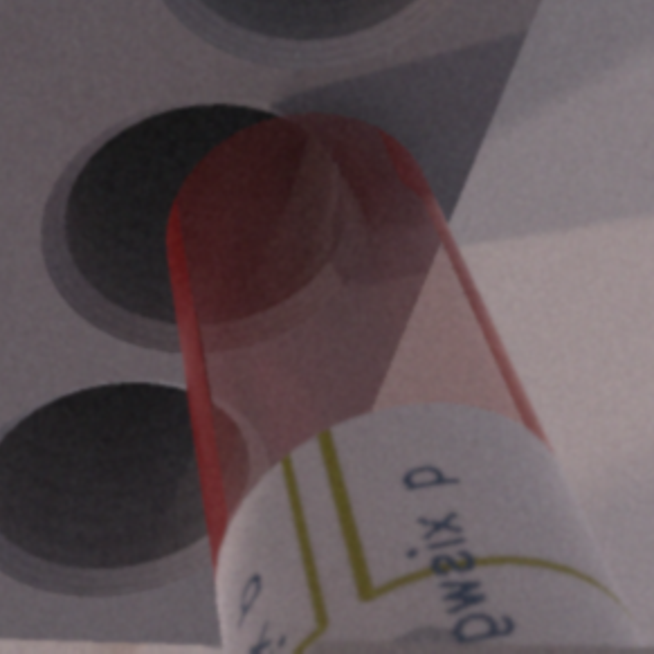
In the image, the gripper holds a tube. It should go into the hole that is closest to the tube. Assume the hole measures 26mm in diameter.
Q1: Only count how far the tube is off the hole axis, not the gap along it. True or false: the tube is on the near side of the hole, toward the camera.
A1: True
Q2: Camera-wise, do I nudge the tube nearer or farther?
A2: farther
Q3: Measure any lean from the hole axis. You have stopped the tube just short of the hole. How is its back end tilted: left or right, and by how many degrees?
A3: Right, 3°
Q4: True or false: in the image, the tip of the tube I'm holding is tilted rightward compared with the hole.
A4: False
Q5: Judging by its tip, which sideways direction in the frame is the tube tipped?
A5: Left
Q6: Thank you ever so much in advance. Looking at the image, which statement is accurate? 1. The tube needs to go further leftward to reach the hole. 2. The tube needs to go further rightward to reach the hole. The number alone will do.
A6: 1
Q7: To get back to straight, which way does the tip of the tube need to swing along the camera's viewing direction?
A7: Toward the camera
